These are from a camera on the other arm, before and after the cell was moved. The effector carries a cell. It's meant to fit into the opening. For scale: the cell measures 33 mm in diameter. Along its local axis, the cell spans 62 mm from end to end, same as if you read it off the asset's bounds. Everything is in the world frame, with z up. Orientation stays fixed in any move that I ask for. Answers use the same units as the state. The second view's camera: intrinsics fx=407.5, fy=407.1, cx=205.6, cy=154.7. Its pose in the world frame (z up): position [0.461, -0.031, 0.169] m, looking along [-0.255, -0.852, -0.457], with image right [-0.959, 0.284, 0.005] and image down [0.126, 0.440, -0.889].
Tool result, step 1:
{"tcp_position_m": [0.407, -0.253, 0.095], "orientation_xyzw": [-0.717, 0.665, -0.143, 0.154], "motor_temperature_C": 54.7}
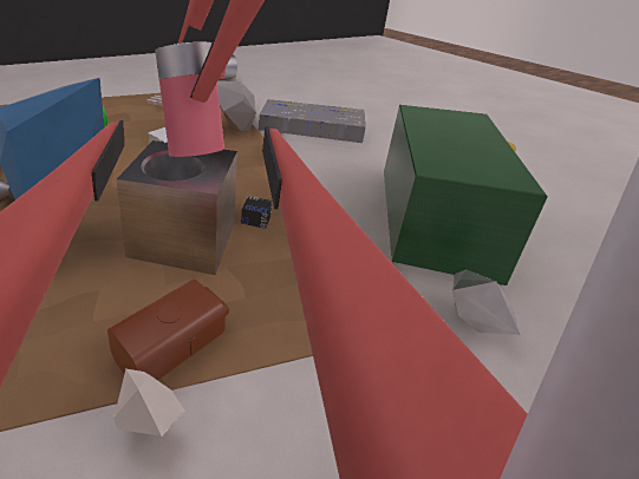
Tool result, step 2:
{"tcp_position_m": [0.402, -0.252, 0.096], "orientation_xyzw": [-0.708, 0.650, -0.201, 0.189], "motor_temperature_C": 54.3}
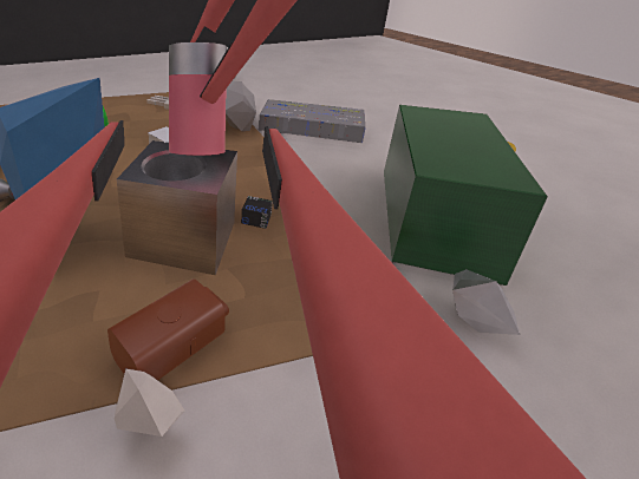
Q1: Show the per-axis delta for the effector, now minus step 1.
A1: [-0.005, 0.001, 0.001]
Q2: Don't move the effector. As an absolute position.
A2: [0.402, -0.252, 0.096]
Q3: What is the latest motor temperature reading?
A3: 54.3 C
